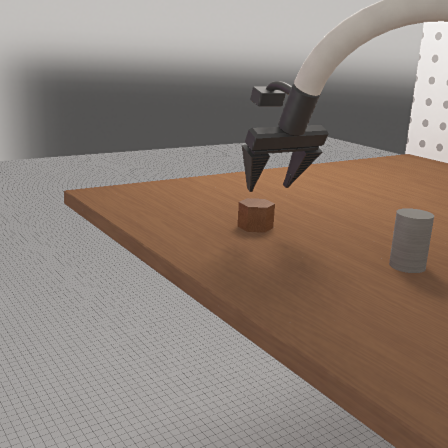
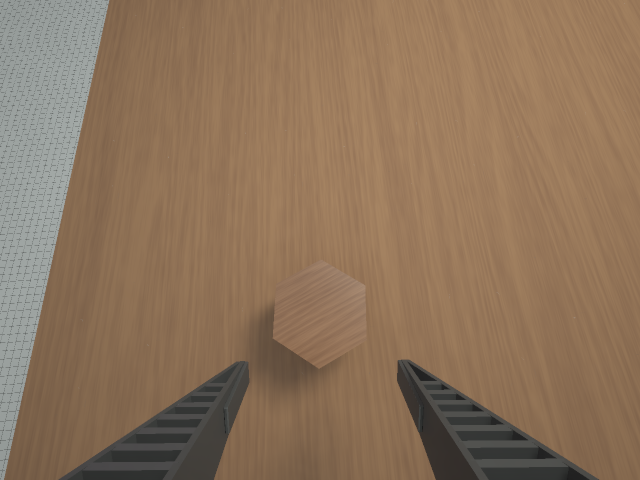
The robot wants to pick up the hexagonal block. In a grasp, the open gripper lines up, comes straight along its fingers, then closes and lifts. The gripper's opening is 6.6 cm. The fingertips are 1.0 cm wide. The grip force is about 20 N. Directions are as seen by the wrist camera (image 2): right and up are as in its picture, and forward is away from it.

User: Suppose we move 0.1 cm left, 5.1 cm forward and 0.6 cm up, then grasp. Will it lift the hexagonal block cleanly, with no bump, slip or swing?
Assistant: Yes.

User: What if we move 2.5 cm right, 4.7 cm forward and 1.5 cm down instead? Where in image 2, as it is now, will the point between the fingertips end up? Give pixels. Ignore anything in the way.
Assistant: (362, 359)

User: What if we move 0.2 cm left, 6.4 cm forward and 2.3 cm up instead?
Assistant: (319, 292)
